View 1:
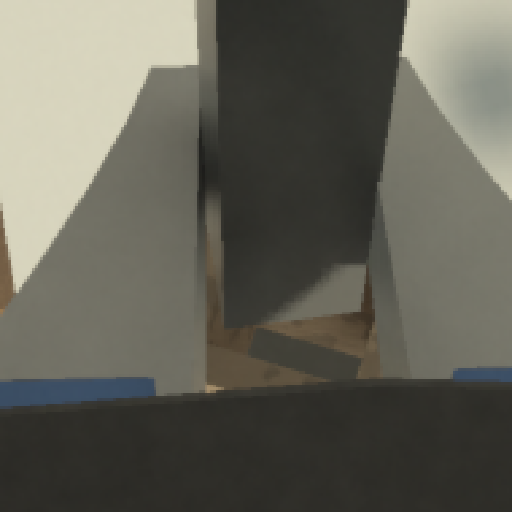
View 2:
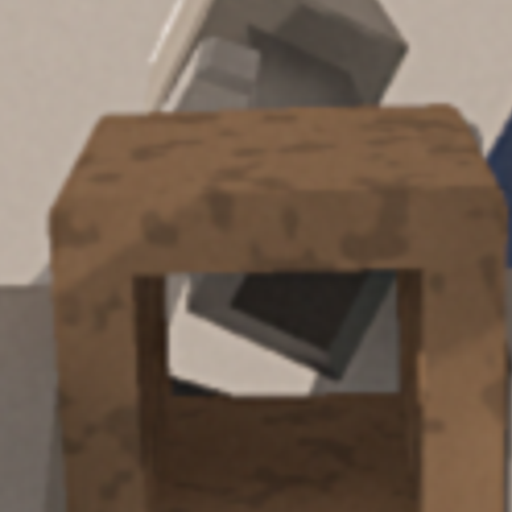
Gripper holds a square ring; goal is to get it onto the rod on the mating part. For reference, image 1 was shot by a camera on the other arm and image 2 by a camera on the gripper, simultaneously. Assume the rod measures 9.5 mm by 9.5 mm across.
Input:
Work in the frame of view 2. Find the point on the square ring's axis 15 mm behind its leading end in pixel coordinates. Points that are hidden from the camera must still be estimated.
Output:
(280, 379)

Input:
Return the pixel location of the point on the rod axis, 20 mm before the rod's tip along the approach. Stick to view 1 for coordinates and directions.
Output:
(274, 392)

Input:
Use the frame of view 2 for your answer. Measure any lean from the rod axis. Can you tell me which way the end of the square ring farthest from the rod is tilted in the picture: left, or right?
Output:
Left

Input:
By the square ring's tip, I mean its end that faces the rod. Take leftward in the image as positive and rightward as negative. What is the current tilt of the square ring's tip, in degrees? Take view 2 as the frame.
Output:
-2°

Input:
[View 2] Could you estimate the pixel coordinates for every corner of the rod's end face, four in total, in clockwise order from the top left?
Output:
(278, 210), (378, 258), (327, 353), (228, 307)

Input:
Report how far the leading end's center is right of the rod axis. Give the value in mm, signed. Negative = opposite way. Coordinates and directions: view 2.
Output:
-1

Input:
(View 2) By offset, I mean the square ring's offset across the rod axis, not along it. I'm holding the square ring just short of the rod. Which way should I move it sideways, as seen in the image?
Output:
Right.

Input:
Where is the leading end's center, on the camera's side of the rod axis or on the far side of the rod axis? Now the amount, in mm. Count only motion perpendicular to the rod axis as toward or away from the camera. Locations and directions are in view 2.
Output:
camera's side, 1 mm

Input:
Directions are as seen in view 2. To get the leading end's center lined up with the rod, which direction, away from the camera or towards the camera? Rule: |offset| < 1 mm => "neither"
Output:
away

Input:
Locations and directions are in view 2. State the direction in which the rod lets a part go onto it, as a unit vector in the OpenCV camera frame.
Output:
[0.03, -0.28, 0.96]

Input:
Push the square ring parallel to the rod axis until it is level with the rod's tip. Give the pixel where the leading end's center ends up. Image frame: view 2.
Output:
(278, 261)

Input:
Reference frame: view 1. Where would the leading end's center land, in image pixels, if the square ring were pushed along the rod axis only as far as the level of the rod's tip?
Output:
(301, 264)

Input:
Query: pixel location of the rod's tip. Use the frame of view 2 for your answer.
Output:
(303, 282)

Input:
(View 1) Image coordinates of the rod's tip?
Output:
(279, 273)

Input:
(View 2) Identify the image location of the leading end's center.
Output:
(281, 285)

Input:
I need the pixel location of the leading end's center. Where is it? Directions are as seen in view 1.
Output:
(299, 296)

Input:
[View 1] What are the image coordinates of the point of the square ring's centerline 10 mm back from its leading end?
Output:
(299, 356)

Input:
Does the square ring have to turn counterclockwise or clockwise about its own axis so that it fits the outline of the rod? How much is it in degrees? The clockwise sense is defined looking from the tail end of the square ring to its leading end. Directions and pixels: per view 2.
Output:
clockwise, 28°

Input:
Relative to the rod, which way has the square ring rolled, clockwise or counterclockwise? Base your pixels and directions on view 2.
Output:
counterclockwise

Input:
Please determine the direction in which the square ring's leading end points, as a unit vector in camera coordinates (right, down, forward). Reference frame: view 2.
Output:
[0.06, -0.28, 0.96]
